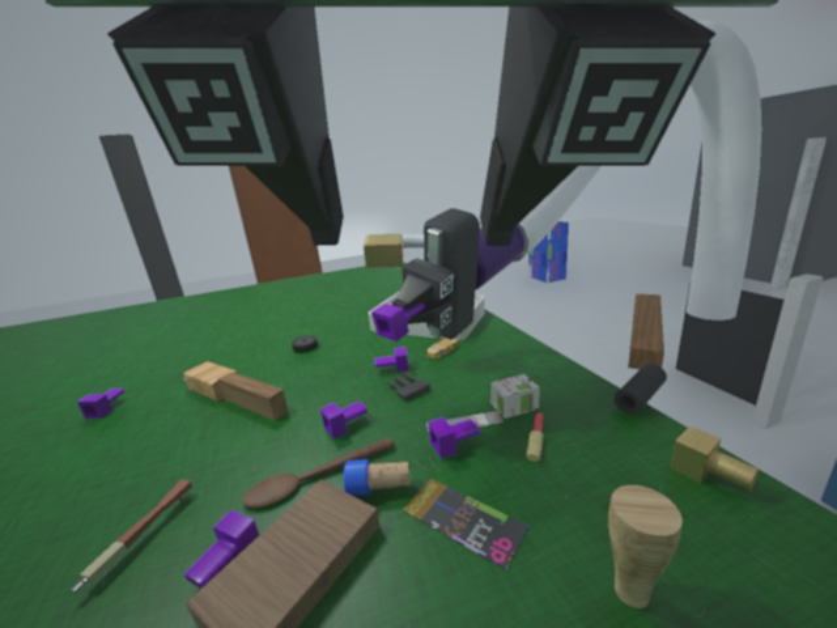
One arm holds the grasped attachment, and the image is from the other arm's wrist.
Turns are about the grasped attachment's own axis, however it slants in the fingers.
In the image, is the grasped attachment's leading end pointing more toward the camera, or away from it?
toward
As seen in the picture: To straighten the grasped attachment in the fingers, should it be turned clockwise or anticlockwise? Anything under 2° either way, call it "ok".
clockwise
